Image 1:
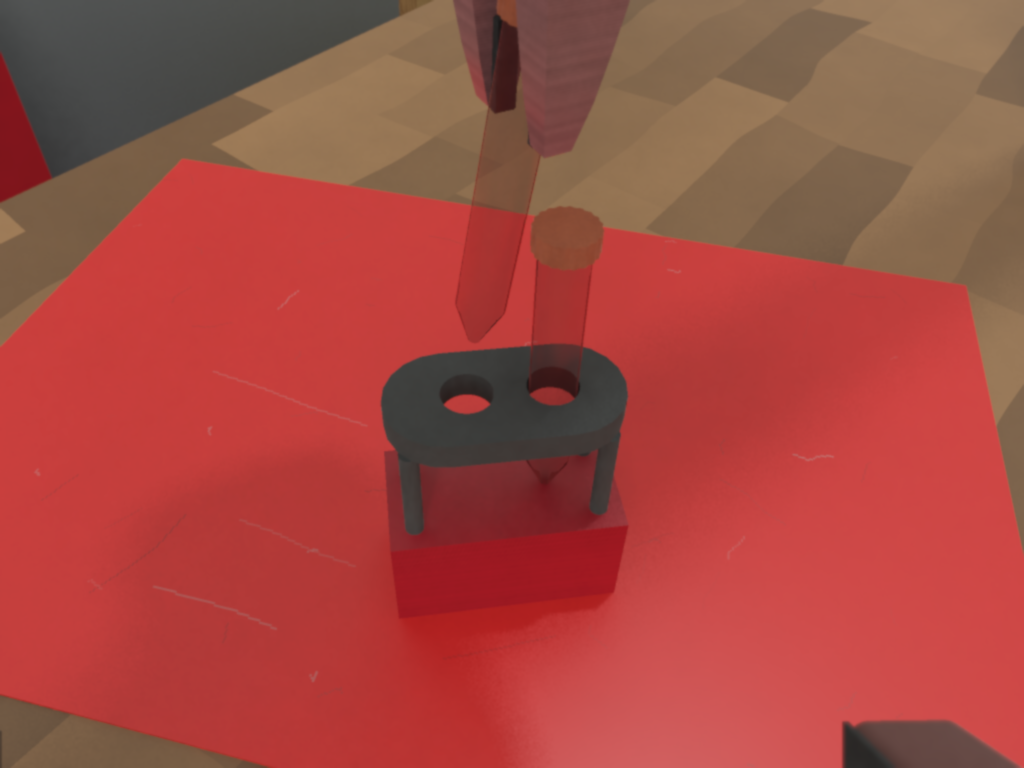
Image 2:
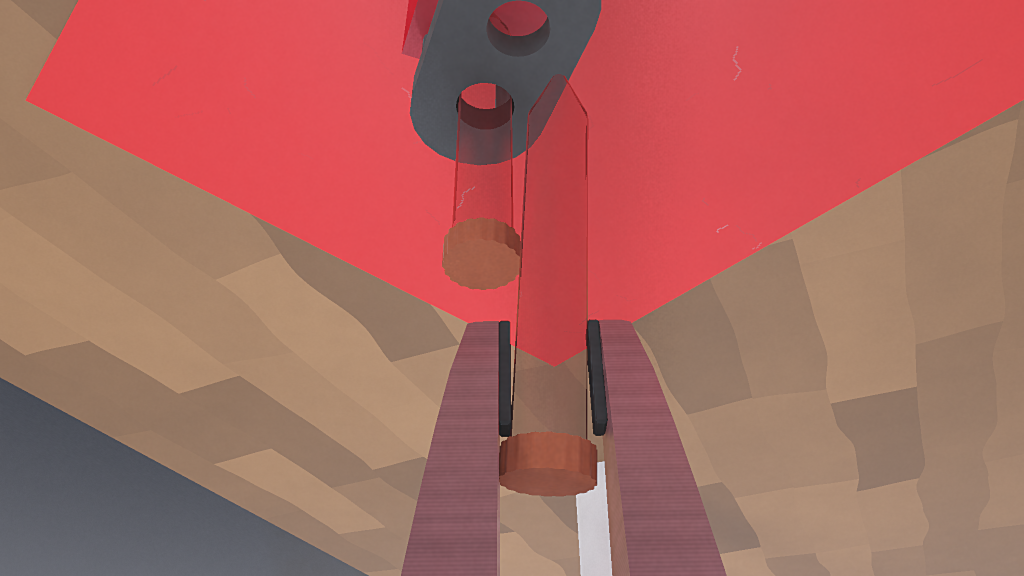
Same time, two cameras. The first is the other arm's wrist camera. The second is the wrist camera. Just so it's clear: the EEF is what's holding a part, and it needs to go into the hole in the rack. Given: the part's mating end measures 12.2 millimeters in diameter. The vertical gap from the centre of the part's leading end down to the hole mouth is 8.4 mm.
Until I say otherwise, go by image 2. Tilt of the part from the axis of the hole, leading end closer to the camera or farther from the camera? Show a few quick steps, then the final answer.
Leading end at (559, 79)
50 mm back along its center line: (553, 287)
If it were straight, that would be at (572, 264)
The difference has a component of 24.1 px farther from the camera
At about 3.67 px/mm, that's 24.1 / 3.67 = 6.6 mm
Its tail end leans asin(6.6 / 50) = 8° that way, so its leading end points closer to the camera
So: closer
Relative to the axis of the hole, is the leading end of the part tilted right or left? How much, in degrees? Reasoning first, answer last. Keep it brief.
Leading end at (559, 79)
50 mm back along its center line: (553, 287)
If it were straight, that would be at (572, 264)
The difference has a component of 20.3 px left
At about 5.86 px/mm, that's 20.3 / 5.86 = 3.5 mm
Its tail end leans asin(3.5 / 50) = 4° that way, so its leading end points right
So: right, 4°
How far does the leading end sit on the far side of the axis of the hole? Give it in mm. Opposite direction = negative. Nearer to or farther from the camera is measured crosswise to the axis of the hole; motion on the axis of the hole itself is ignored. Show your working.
Image 2: leading end at (559, 79), hole at (518, 29)
Image 1: leading end at (473, 339), hole at (466, 393)
Let g be the gap along the axis, d the offset away from image 2's camera, and s the offset to the right in image 2
s ≈ 7.9 mm
In image 2 it looks 10.0 mm out along the axis: 0.55 g + 0.83 d - 0.04 s = 10.0
In image 1 it looks 1.9 mm across the axis (right is positive): 0.86 d - 0.51 s = 1.9
Solving: g = 8.4 mm, d = 6.9 mm
So: +6.9
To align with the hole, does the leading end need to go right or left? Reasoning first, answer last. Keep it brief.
Leading end at (559, 79), hole at (518, 29)
Gap along the axis ≈ 8.4 mm
Pushed straight in, it lands at (557, 55)
Its miss has a component of 37.4 px right
Scale that way ≈ 4.75 px/mm
Offset = 37.4 / 4.75 = 7.9 mm
So: left
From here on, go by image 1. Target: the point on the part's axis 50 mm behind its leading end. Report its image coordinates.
(509, 158)
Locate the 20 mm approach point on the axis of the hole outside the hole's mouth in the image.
(466, 332)
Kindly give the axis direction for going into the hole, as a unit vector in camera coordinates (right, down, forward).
[-0.03, 0.70, 0.71]
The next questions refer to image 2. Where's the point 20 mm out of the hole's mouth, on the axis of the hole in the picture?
(519, 90)
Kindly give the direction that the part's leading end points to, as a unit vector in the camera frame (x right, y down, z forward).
[0.05, -0.86, 0.51]
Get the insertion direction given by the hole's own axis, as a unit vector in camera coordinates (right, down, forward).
[-0.02, -0.79, 0.62]
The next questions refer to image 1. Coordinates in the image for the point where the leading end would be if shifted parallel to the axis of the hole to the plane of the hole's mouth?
(474, 363)
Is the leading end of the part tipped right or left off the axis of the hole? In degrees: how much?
left, 9°
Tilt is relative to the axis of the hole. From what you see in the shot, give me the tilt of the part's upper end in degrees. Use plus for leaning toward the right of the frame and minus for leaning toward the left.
9°
